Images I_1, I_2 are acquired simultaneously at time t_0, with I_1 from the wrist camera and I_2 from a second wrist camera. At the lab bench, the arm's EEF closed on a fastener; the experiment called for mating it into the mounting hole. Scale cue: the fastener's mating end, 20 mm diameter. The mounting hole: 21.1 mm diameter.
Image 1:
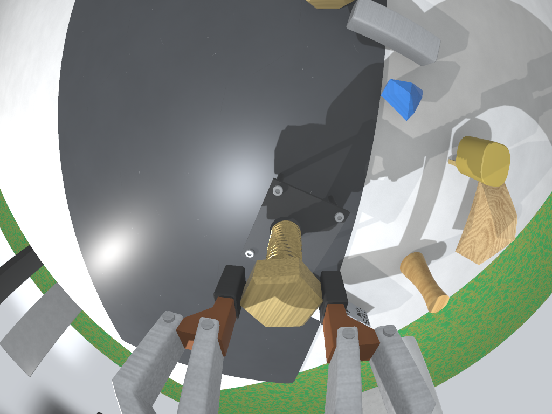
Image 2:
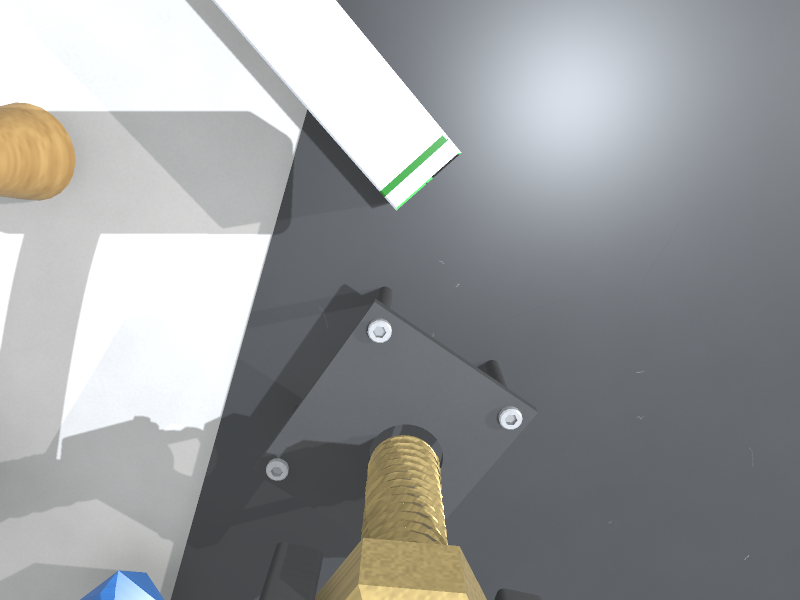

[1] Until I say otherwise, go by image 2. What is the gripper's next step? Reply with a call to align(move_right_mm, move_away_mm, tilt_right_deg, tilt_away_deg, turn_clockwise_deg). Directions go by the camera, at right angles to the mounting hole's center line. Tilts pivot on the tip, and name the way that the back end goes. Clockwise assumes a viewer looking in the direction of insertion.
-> align(0.5, -0.1, 0, 0, 0)
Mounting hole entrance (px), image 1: (285,230)
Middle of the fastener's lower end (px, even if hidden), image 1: (286,233)
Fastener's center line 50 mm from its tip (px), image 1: (281,284)
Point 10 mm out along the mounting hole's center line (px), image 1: (285,238)
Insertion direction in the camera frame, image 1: [0.07, -0.37, 0.92]
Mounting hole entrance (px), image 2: (405,457)
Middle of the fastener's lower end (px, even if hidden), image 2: (404,465)
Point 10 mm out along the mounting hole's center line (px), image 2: (405,478)
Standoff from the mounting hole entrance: 3.6 mm
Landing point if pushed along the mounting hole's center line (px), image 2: (404,458)
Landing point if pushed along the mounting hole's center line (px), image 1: (286,230)
